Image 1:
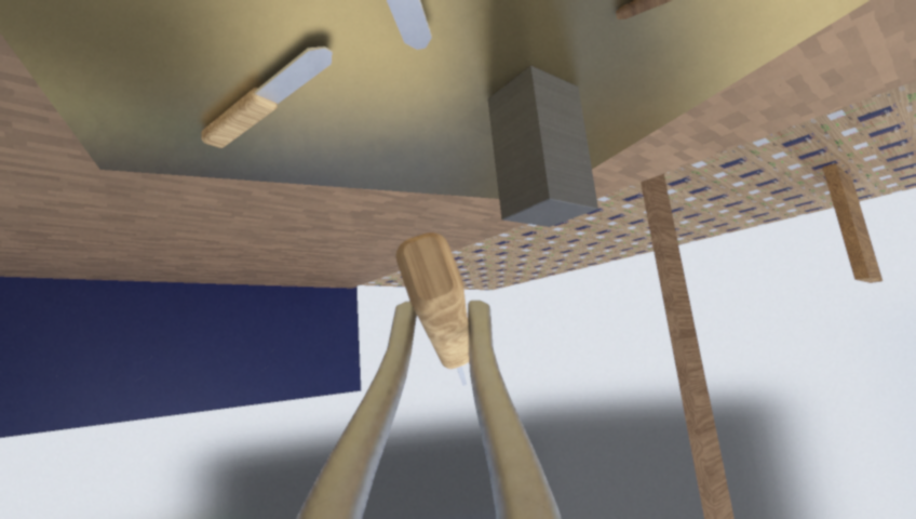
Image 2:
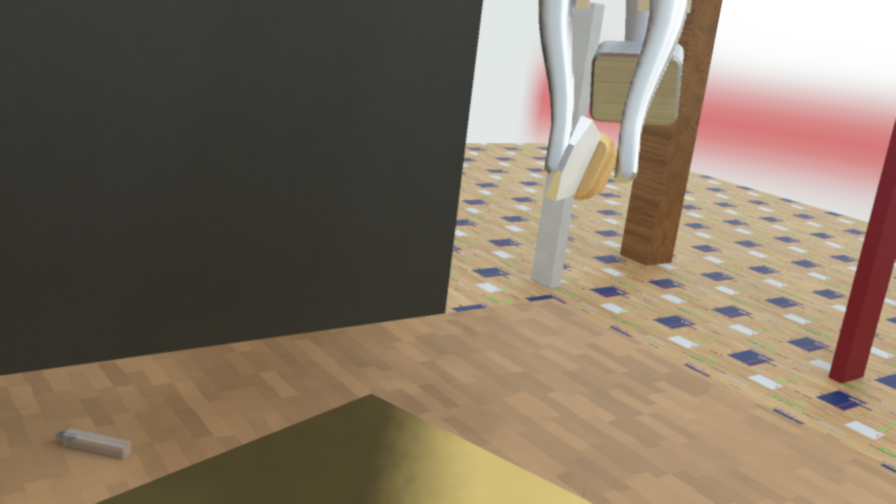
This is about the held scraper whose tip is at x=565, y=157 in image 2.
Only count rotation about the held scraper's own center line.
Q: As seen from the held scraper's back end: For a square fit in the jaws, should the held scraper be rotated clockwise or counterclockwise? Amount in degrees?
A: 19 deg clockwise

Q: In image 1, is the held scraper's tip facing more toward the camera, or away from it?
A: Away
